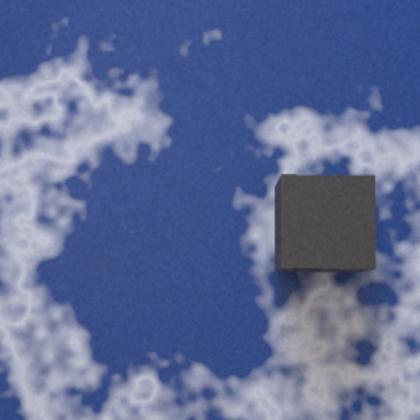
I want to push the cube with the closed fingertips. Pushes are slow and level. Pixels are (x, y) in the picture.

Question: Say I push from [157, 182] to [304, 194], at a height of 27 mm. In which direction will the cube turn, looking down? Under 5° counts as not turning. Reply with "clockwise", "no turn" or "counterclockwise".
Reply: clockwise
